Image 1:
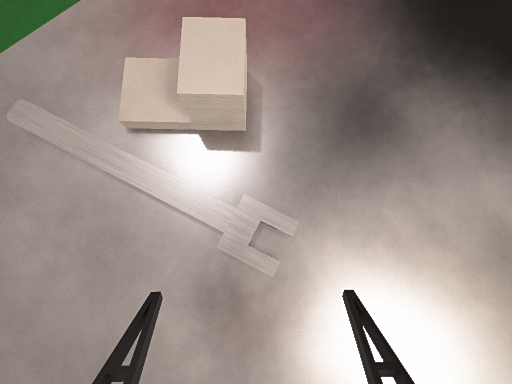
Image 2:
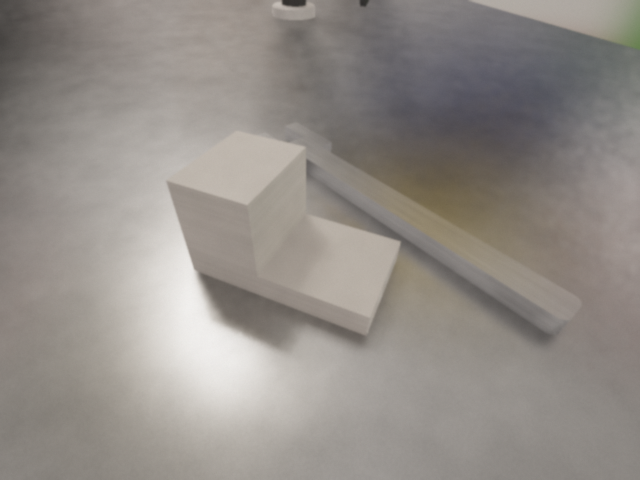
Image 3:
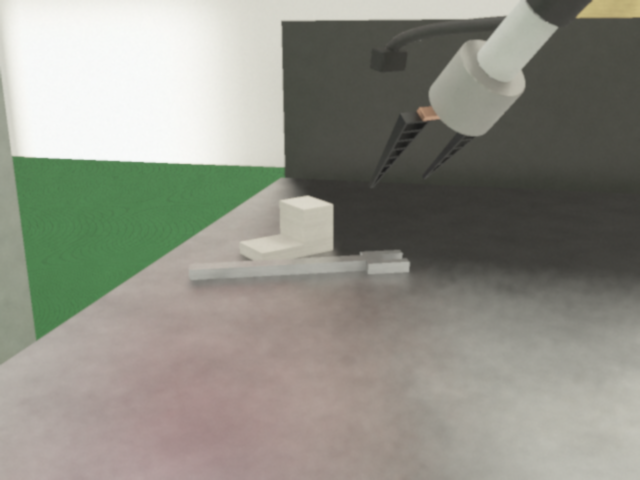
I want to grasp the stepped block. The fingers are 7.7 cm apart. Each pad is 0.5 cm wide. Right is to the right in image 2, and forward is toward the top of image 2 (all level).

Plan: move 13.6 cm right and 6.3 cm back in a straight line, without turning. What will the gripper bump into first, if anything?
Nothing
